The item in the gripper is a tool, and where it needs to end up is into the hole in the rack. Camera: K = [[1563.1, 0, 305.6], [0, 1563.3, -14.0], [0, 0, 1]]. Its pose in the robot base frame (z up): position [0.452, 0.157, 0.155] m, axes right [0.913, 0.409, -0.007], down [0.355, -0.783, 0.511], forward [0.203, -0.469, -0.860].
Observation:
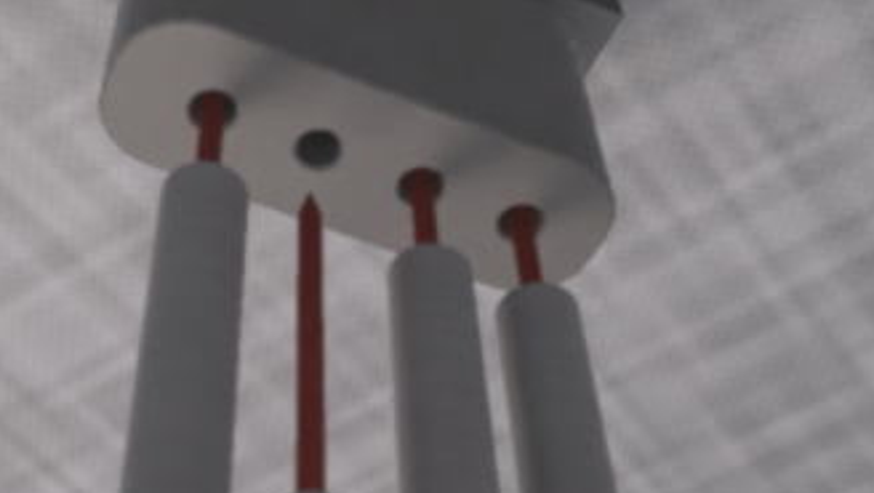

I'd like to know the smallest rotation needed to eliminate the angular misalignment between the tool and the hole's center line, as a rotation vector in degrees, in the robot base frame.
[0, 0, 0]
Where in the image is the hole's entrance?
(318, 150)
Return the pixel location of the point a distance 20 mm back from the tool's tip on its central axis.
(310, 348)
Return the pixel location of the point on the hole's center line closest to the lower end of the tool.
(318, 194)
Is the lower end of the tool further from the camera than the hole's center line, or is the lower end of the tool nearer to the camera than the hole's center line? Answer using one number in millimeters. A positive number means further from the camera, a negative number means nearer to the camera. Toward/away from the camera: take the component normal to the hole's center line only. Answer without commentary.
-0.1
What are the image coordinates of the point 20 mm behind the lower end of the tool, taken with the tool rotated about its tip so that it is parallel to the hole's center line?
(308, 348)
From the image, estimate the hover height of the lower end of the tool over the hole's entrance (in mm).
6.7 mm
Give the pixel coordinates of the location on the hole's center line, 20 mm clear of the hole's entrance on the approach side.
(318, 292)
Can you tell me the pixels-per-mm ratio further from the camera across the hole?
8.5
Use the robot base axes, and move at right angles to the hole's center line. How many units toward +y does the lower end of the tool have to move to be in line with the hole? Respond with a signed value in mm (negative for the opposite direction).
0.2
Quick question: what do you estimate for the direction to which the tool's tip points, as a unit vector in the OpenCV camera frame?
[0.00, -0.51, 0.86]
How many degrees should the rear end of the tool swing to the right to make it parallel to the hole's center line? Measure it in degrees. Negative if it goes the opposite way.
0
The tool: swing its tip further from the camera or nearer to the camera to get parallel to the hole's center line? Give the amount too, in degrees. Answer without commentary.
0°
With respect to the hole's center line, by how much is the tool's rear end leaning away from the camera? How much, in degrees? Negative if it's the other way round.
0
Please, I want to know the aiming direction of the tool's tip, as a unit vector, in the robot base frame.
[-0.01, 0.00, -1.00]
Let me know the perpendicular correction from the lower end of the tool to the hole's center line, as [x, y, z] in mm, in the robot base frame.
[0.8, 0.2, 0.0]
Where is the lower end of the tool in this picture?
(309, 193)
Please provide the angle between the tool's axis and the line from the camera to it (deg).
38°
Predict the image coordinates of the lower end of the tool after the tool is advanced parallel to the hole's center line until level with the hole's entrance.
(310, 149)
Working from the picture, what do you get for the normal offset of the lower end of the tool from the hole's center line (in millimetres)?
0.8 mm
